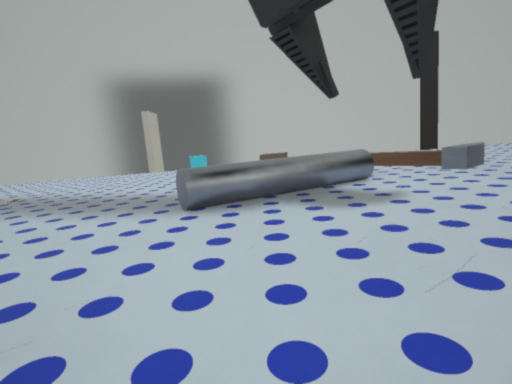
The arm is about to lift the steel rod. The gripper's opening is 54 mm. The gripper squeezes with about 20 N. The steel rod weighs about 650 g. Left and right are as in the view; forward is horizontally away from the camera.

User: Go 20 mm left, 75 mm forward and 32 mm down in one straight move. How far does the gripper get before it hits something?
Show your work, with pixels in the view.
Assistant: Path of the gripper's tip: (371, 87) to (317, 143)
Height above the table: 66 mm to 34 mm
Nothing is in the way.
Answer: All the way
